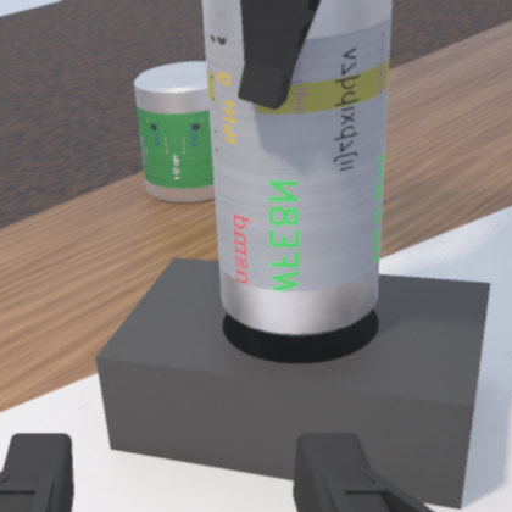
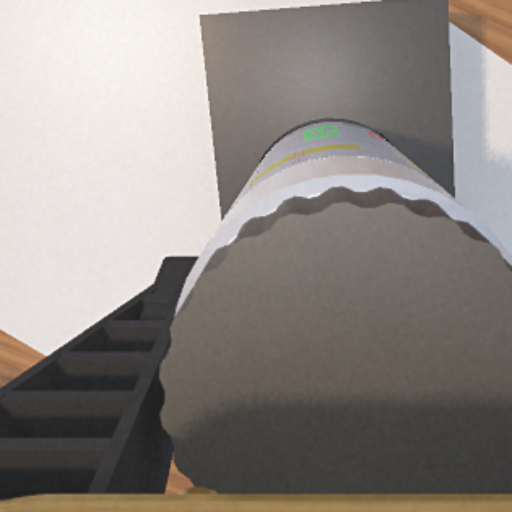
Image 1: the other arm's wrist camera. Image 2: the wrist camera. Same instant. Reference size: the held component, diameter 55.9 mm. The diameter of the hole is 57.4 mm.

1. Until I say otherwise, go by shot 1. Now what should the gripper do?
It's lined up and straight, so slide it straight in.

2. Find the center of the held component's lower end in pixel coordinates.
[298, 299]

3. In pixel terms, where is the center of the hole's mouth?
[299, 321]

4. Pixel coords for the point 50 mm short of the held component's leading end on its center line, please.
[297, 167]

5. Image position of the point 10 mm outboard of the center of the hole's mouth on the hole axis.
[299, 298]

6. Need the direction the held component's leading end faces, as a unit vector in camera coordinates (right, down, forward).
[0.10, 0.84, 0.54]

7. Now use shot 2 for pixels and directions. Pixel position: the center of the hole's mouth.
[331, 200]

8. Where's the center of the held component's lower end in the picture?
[332, 204]

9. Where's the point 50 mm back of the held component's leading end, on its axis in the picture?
[337, 241]

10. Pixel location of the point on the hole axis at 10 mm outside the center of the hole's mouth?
[332, 205]

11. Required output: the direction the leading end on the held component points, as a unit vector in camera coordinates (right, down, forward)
[0.00, -0.19, 0.98]

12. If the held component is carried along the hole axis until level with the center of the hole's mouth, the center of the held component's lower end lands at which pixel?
[331, 199]

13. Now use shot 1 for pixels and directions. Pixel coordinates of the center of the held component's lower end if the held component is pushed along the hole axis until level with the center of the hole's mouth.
[298, 321]

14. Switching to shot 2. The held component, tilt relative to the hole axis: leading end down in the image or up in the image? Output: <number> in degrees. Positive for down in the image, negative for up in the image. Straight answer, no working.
0.0
